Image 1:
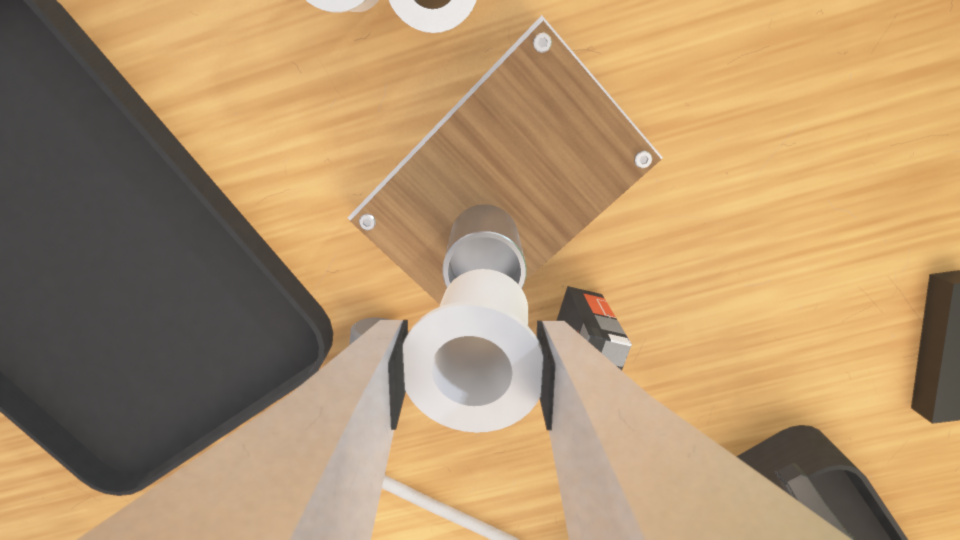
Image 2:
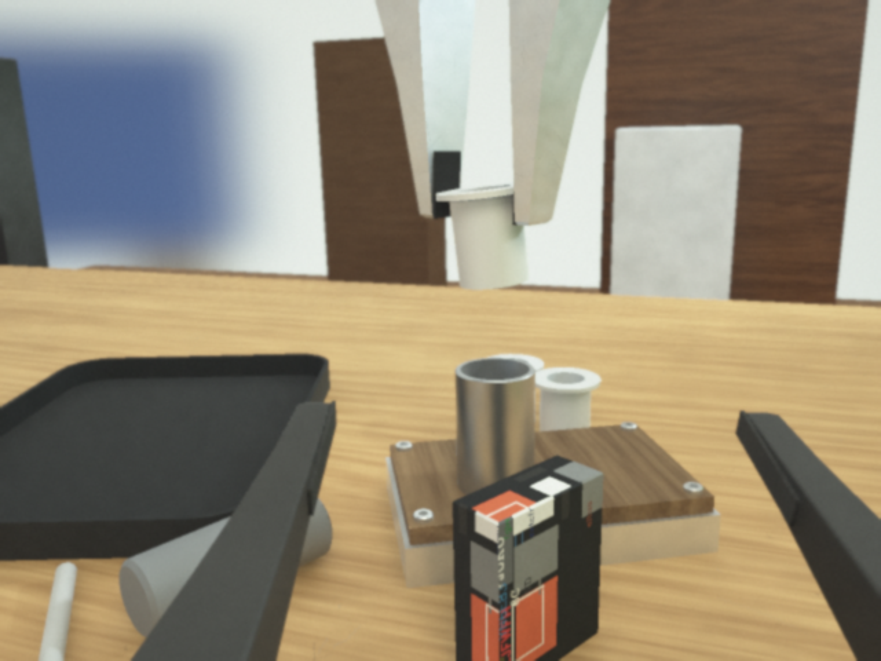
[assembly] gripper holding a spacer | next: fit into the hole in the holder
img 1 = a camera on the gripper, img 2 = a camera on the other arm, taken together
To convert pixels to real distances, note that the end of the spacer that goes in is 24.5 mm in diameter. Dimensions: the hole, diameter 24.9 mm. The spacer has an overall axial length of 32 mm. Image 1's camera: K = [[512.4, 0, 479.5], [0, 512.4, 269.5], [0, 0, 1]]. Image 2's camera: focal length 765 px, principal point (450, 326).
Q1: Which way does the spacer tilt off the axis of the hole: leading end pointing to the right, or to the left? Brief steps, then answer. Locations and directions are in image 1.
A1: Leading end at (484, 309)
30 mm back along its center line: (472, 366)
If it were straight, that would be at (484, 361)
The difference has a component of 12.1 px to the left
At about 4.39 px/mm, that's 12.1 / 4.39 = 2.8 mm
Its tail end leans asin(2.8 / 30) = 5° that way, so its leading end points to the right
Answer: Right
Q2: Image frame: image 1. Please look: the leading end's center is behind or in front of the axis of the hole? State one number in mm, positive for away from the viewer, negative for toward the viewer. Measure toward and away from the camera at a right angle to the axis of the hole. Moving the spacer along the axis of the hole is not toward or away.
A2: 0.0
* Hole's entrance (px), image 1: (484, 272)
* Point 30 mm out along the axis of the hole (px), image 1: (484, 306)
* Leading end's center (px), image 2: (494, 281)
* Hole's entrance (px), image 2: (495, 368)
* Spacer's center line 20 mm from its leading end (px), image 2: (488, 224)
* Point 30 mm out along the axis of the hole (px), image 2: (494, 287)
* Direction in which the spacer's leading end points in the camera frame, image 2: [0.12, 0.96, 0.24]
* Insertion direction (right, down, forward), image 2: [0.02, 0.97, 0.25]
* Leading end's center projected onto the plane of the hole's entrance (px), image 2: (495, 369)
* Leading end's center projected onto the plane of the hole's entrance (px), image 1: (484, 272)
